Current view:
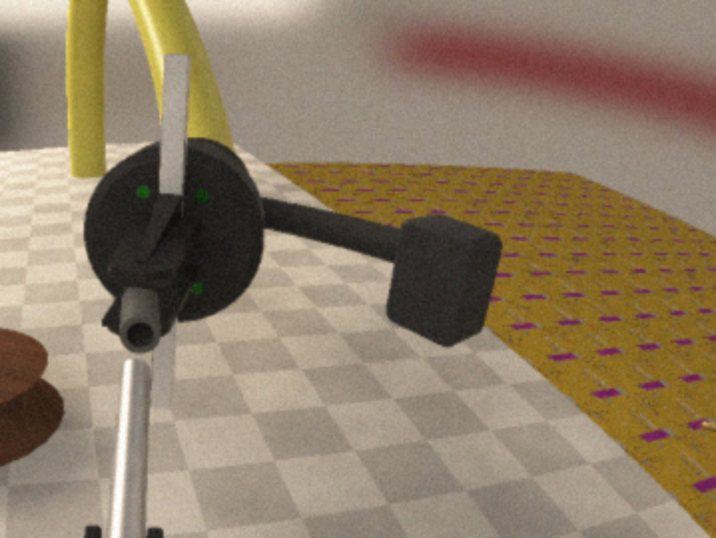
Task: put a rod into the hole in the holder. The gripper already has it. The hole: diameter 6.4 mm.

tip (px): (135, 371)
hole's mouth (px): (140, 335)
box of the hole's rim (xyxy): [126, 322, 153, 347]
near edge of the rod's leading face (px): (135, 358)
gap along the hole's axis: 17.9 mm
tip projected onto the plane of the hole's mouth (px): (136, 337)
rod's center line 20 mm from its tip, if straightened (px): (135, 419)
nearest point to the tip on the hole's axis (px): (140, 368)
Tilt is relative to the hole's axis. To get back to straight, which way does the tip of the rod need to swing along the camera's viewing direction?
Away from the camera
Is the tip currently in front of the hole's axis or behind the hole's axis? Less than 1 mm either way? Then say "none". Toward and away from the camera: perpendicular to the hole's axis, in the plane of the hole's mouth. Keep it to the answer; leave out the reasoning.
none
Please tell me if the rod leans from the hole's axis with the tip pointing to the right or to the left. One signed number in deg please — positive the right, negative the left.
1.7
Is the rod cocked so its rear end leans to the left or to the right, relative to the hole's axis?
left
